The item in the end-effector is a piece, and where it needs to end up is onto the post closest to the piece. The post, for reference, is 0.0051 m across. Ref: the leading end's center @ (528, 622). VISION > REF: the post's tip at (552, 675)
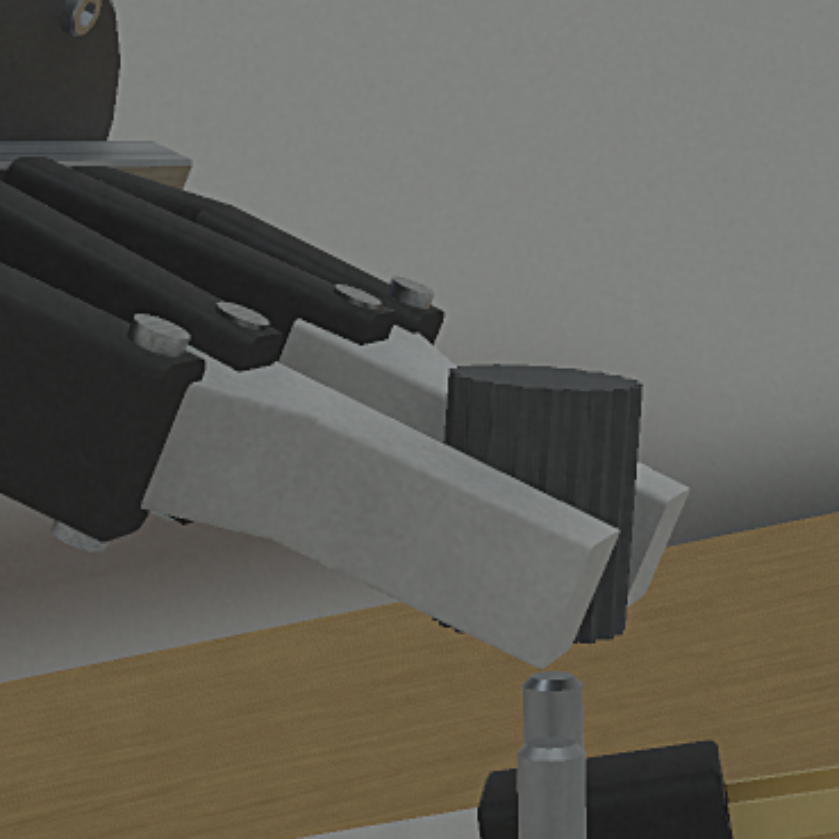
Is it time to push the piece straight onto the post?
No. Swing the piece's tail end 5.1 degrees left, pivoting on its leading end. Shift the piece 1.9 mm right and 3.0 mm farther from the camera. Then push it straight on.
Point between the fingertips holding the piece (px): (621, 572)
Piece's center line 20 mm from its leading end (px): (545, 385)
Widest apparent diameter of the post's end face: 42 px
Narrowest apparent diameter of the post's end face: 9 px
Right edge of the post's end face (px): (573, 675)
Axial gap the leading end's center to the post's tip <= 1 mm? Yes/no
No
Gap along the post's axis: 5.2 mm
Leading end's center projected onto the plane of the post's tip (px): (529, 683)
